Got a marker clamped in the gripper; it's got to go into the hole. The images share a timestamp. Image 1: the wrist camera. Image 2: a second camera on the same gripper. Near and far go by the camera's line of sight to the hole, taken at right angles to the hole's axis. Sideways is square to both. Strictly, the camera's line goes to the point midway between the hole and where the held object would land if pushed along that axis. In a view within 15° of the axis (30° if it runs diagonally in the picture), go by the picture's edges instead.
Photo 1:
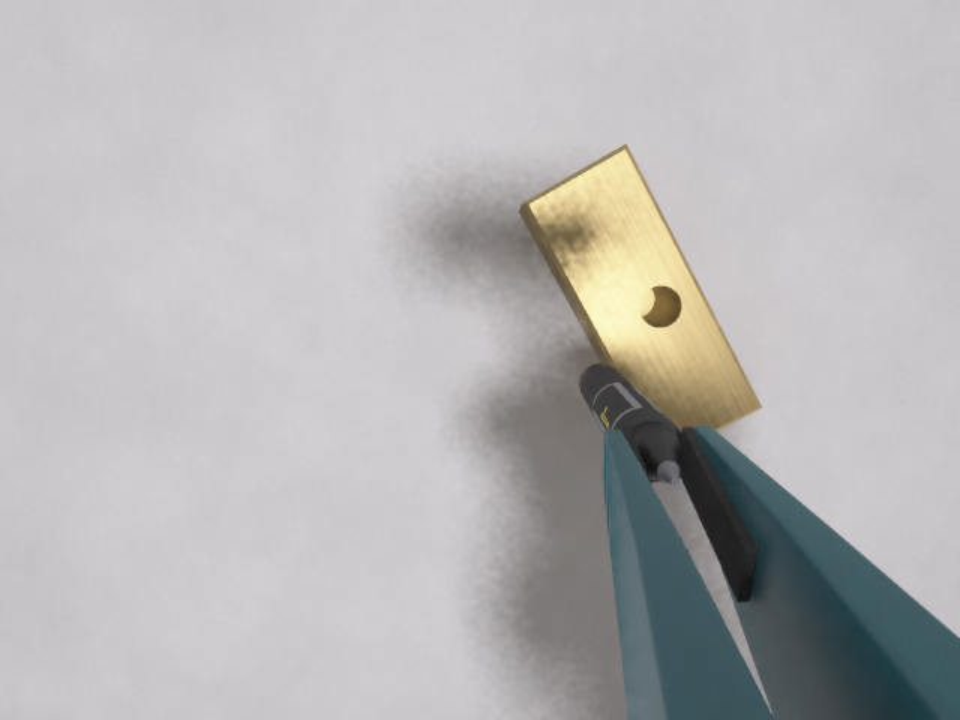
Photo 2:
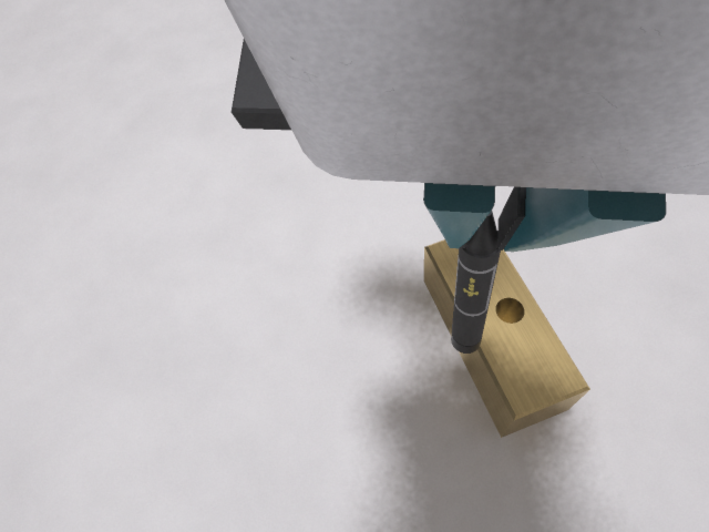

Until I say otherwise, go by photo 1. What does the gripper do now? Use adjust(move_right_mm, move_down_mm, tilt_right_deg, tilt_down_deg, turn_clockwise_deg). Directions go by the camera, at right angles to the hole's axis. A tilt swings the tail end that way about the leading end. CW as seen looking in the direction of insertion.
adjust(20.5, -22.8, 2, 2, 0)
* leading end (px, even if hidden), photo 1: (599, 383)
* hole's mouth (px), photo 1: (660, 306)
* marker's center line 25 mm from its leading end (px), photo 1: (611, 398)
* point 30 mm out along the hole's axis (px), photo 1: (687, 315)
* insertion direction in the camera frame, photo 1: [0.01, -0.15, 0.99]
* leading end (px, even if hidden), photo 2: (465, 340)
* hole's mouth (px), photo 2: (510, 310)
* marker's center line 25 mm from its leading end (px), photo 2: (469, 315)
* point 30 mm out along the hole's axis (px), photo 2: (521, 280)
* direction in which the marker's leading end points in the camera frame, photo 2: [0.11, 0.54, 0.84]
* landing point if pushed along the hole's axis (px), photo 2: (463, 349)
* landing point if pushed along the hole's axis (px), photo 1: (594, 376)

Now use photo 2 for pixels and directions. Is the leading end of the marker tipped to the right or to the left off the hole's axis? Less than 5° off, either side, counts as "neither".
neither
